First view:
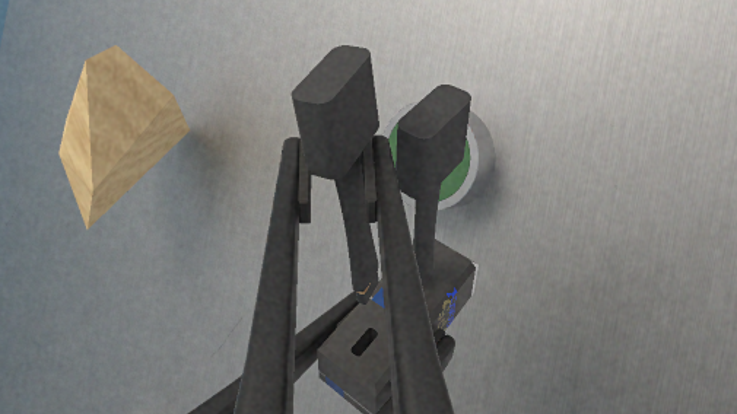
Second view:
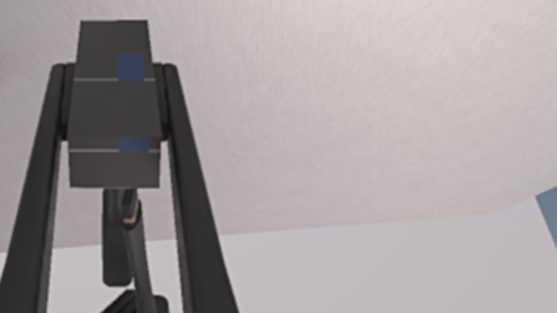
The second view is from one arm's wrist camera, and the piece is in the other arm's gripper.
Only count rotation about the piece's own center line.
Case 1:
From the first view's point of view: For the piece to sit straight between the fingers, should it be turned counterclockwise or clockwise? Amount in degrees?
counterclockwise, 29°
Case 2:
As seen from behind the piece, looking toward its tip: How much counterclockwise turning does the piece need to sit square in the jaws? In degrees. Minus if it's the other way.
29
